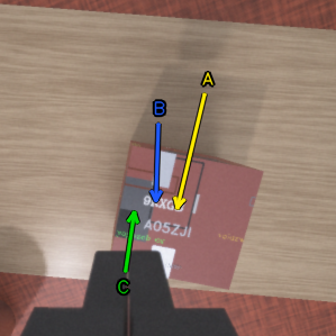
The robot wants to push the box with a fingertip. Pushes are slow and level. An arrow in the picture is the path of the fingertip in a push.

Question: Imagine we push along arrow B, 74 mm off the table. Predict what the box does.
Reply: It slides, and turns counterclockwise by about 20° (seen from above).
